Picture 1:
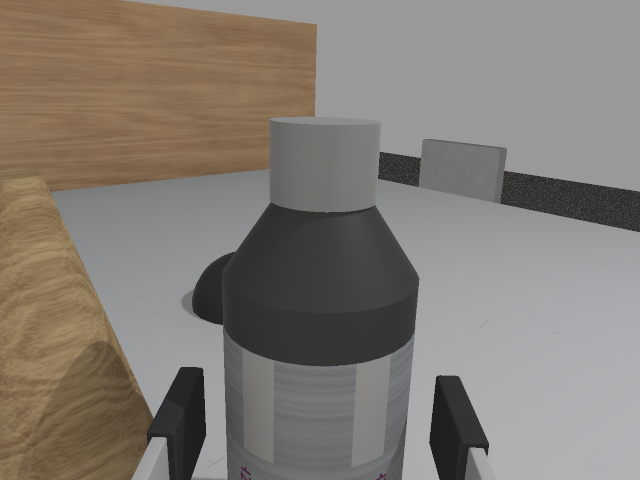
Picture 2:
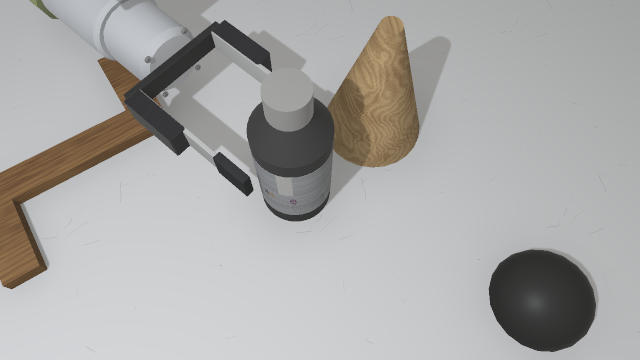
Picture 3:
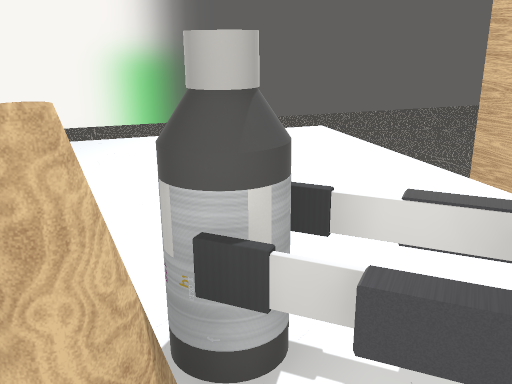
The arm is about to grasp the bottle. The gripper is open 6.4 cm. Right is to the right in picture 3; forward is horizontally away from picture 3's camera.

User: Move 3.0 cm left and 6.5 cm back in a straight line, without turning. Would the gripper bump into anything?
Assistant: Yes.
